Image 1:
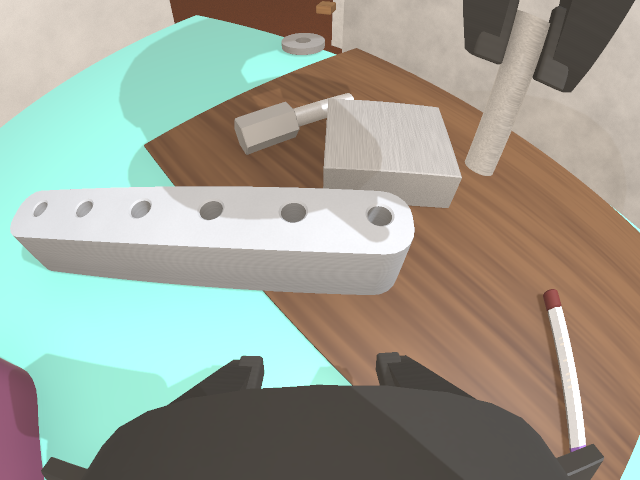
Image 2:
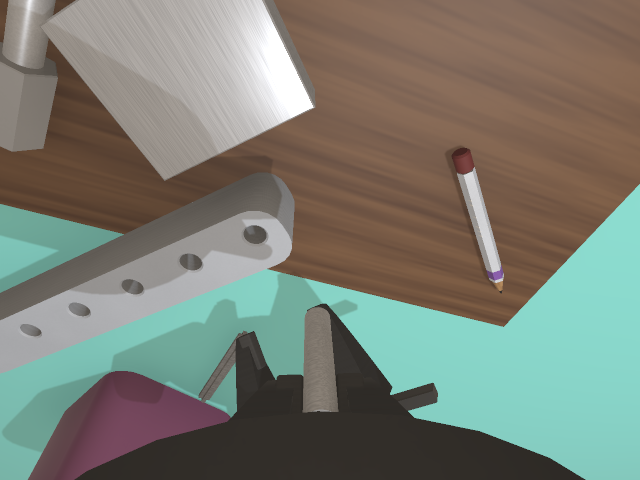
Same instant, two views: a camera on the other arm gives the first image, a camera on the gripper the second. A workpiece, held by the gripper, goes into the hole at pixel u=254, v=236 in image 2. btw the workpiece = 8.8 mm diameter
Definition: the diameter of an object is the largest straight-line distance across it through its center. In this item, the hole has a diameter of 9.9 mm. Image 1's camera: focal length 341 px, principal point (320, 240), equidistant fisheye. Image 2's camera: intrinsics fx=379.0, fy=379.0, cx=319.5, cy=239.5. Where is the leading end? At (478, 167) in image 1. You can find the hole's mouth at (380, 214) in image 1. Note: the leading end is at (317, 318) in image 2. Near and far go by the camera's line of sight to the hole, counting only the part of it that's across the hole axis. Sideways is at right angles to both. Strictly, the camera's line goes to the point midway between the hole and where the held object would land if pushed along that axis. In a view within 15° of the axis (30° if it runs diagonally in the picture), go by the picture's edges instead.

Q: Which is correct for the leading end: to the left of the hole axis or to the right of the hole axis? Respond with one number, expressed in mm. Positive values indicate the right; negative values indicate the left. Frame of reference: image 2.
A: 26.6
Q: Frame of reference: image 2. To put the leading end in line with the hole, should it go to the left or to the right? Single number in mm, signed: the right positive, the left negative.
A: -26.6
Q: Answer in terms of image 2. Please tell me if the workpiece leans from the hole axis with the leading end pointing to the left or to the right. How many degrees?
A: right, 1°
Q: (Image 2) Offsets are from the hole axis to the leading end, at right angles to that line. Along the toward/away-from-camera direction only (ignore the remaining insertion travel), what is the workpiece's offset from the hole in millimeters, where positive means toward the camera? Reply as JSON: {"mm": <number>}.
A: {"mm": -1.2}
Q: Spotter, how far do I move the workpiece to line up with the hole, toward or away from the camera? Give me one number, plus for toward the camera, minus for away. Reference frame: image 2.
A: +1.2 mm
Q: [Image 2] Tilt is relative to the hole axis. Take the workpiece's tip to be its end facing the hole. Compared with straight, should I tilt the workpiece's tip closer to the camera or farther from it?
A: Closer to the camera.
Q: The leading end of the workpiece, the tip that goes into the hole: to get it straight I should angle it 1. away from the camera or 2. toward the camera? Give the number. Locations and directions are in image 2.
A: 2
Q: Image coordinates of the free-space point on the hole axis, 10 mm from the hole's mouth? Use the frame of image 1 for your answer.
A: (383, 197)
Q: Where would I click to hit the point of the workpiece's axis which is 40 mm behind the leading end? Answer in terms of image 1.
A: (528, 33)
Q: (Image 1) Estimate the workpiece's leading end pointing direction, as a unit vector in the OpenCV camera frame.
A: [-0.13, 0.73, 0.67]
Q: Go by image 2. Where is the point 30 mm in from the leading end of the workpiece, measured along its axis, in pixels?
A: (319, 379)
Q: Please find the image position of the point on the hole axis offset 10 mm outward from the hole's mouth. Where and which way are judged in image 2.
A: (252, 250)
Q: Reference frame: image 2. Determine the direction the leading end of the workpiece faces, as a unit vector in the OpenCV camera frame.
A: [-0.03, -0.37, 0.93]
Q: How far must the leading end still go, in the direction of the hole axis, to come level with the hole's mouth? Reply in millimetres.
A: 42.8 mm
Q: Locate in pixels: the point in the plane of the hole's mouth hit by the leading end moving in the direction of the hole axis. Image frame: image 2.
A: (316, 243)
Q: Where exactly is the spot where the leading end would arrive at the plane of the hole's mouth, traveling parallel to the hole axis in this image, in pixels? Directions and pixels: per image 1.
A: (438, 249)
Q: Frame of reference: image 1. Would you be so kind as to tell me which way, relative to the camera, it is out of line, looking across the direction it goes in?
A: Toward the camera
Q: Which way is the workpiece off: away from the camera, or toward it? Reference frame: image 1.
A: toward
